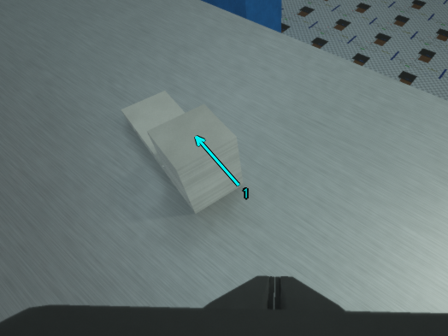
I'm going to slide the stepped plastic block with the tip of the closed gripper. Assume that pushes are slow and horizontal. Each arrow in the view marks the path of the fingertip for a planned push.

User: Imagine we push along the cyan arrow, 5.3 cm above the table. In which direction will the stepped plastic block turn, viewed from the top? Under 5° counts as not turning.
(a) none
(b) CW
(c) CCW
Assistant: a
